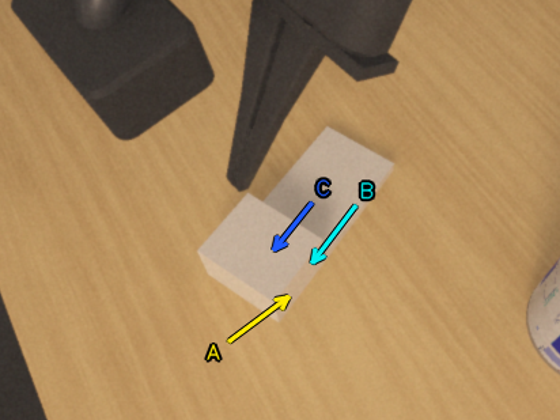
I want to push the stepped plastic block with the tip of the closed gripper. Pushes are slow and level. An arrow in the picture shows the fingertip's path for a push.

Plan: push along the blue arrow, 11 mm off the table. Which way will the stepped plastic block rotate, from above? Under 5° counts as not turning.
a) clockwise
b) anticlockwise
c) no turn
c
